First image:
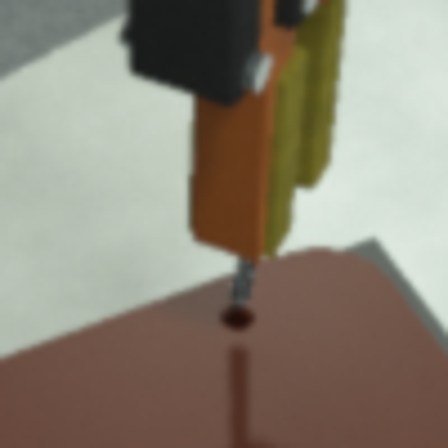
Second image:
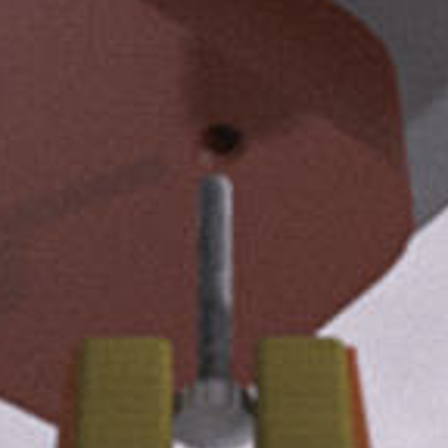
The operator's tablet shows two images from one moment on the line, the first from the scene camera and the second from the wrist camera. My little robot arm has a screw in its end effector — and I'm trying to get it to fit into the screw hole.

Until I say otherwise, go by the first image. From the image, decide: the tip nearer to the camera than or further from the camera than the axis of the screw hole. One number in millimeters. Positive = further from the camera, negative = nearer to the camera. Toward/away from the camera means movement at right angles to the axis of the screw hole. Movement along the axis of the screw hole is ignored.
-0.7

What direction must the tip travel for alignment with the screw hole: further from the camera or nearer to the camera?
further

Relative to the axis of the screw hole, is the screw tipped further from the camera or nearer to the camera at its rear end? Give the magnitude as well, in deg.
2° nearer
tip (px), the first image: (240, 297)
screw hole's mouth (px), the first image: (237, 317)
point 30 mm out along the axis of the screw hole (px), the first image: (243, 171)
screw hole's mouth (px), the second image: (220, 144)
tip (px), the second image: (214, 185)
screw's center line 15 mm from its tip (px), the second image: (214, 313)
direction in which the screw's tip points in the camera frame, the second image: [0.00, -0.79, 0.61]
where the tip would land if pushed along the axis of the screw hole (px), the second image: (214, 149)
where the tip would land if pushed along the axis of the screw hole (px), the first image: (239, 321)

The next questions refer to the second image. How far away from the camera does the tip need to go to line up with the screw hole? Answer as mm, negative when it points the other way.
-0.5

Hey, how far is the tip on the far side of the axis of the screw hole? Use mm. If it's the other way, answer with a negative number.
0.5
